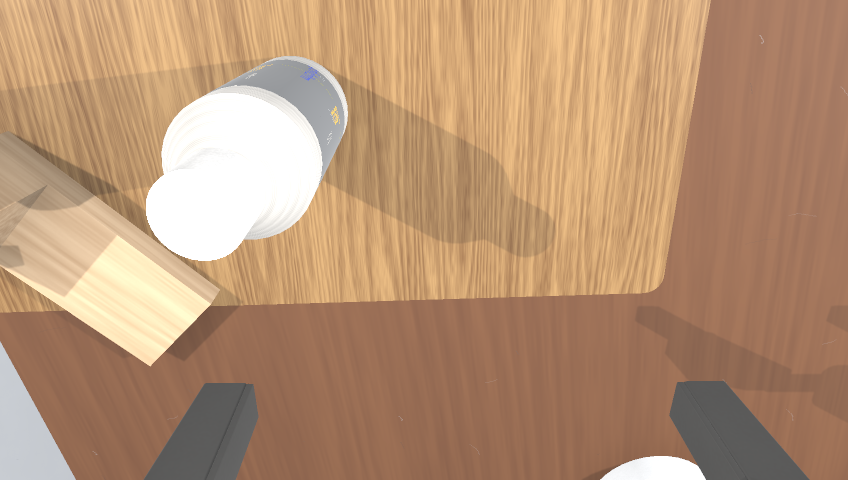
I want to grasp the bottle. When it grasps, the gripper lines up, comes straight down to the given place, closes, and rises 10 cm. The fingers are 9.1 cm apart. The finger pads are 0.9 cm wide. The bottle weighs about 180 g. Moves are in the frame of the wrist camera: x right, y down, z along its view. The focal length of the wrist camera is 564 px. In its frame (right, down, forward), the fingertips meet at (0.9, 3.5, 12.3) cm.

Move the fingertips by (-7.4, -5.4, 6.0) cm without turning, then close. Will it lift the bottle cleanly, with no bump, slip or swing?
Yes.

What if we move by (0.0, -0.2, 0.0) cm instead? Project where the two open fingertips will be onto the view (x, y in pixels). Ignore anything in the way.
(256, 390) and (672, 388)

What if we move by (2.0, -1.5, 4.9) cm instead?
(370, 304) and (667, 304)

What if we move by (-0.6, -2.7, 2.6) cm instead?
(261, 269) and (604, 269)

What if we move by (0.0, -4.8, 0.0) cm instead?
(256, 177) and (672, 177)

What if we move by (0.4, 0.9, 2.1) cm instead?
(298, 411) and (652, 410)
